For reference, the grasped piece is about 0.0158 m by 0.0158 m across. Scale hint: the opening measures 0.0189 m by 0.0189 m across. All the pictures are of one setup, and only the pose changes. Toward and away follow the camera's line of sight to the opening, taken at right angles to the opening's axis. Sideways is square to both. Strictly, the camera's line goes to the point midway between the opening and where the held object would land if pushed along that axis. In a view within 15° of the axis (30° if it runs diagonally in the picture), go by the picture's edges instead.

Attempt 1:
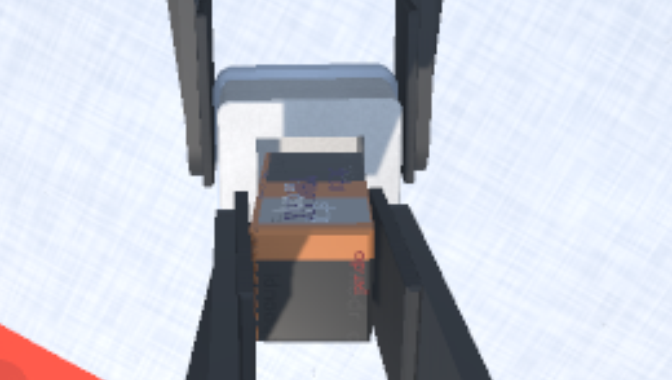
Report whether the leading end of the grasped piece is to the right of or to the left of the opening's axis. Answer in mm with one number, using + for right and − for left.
0.3
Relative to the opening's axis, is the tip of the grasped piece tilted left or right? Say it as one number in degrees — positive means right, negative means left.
3
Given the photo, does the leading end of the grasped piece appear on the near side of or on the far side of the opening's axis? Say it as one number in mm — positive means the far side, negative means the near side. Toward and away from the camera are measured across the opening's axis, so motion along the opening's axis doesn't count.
-2.0
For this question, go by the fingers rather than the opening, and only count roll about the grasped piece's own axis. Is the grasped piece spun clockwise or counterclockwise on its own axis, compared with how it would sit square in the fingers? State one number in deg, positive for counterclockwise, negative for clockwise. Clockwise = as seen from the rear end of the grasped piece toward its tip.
0
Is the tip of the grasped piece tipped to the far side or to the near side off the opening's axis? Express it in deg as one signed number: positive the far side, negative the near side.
3
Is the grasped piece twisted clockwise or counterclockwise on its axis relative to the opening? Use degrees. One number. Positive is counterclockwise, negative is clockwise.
0
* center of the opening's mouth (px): (310, 188)
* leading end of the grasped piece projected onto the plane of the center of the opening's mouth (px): (310, 177)
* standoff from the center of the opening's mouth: 10.9 mm

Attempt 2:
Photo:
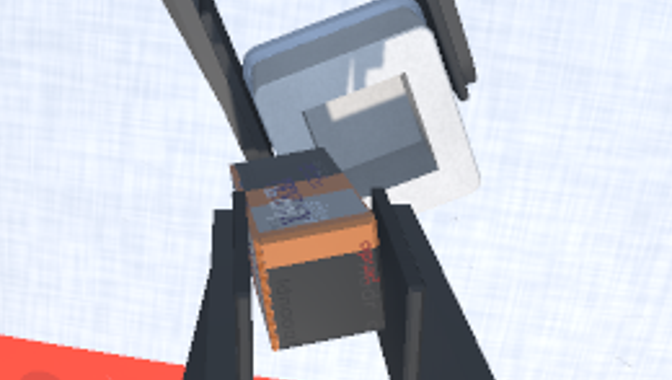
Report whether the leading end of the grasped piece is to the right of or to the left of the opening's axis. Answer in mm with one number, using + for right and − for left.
-17.1
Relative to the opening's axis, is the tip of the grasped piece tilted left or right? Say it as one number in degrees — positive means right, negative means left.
-5
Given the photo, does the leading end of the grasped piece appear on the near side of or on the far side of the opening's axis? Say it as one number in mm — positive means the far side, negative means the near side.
2.6
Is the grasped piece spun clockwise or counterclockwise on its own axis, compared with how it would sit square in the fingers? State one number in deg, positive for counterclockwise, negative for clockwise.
8
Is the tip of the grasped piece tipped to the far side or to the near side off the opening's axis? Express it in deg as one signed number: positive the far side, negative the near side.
5
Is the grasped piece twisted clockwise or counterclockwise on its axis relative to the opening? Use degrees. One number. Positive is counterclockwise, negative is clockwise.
-12
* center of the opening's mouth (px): (371, 141)
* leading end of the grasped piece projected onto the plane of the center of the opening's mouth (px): (280, 182)
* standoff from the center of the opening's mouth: 7.9 mm

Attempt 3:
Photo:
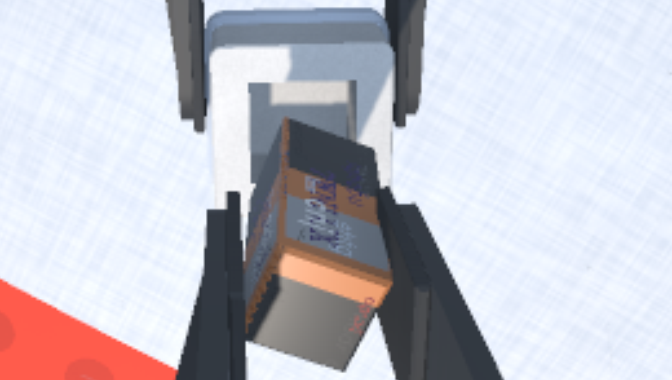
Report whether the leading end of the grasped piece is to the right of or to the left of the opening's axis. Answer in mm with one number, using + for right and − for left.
0.2
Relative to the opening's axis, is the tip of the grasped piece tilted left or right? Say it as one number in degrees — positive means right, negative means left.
5
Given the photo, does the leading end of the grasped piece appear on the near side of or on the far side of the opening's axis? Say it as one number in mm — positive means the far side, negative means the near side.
1.8
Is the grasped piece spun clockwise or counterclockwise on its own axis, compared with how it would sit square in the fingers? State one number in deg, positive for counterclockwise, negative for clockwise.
-21
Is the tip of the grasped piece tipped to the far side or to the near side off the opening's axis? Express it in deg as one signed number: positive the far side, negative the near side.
-5
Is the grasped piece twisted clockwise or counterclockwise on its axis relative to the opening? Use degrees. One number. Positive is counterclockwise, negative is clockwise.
-21
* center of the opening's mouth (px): (303, 133)
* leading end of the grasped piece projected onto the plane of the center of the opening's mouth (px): (306, 142)
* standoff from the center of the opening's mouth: 14.5 mm

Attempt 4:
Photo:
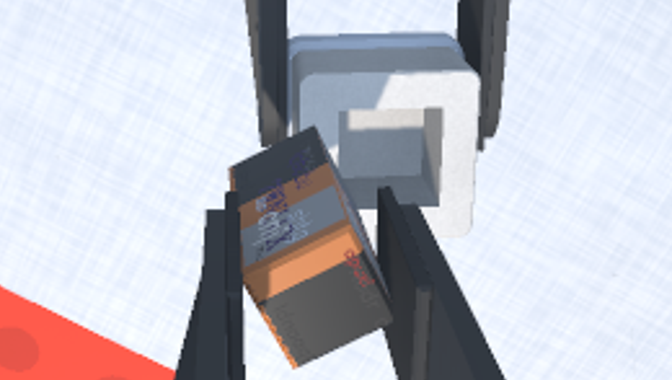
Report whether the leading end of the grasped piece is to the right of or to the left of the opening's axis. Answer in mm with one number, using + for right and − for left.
-17.2
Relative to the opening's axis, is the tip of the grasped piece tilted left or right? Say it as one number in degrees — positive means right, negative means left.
0
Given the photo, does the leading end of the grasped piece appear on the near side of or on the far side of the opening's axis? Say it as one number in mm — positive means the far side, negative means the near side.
-7.4
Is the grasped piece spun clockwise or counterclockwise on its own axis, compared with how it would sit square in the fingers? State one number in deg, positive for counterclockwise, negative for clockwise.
26
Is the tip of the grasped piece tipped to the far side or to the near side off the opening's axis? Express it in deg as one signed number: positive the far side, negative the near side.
0
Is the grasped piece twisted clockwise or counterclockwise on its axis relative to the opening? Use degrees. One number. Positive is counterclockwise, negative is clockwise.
26
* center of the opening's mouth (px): (390, 159)
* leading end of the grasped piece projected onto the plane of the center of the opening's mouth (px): (285, 159)
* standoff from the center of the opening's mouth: 11.9 mm

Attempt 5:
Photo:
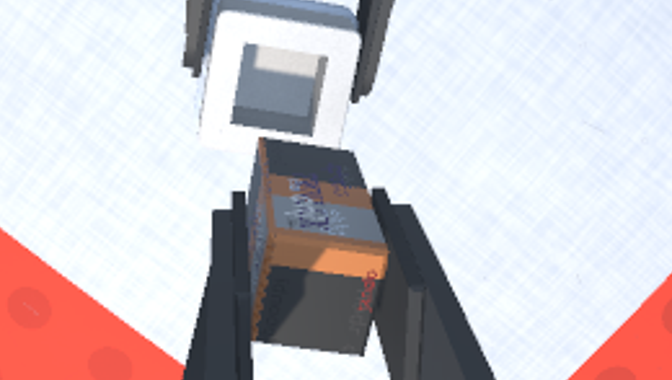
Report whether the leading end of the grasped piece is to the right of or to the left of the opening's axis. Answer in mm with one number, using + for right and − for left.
-0.2
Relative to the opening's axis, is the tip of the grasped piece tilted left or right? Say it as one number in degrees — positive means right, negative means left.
0
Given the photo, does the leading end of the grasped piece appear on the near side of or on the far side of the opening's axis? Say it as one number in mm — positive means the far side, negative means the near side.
-0.1
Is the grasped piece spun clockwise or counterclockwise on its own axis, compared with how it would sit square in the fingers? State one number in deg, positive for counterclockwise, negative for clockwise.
-11
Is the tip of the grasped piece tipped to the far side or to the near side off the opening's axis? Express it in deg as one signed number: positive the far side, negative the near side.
0
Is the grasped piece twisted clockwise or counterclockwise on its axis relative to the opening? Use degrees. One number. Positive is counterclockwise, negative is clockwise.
0
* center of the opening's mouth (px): (279, 90)
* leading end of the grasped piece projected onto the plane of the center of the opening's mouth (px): (278, 90)
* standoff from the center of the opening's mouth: 61.9 mm

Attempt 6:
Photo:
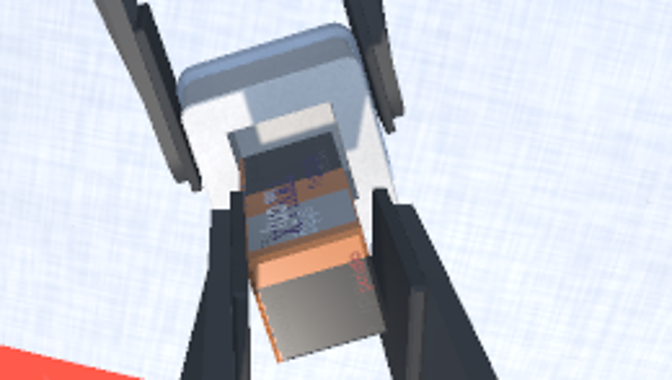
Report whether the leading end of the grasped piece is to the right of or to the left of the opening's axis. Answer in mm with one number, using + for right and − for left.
0.0
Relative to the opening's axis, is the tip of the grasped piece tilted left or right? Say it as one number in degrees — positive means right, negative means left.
0
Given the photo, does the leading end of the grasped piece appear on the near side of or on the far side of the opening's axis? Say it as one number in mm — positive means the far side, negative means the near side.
-0.2
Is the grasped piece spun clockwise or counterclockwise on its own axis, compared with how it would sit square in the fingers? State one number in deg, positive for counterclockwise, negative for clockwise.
16
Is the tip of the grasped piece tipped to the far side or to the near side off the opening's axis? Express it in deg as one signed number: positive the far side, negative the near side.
0
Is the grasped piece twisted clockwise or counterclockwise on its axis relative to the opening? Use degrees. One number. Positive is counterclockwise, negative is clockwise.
0
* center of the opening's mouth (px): (293, 166)
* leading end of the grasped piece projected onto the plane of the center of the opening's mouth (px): (293, 165)
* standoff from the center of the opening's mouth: 10.8 mm
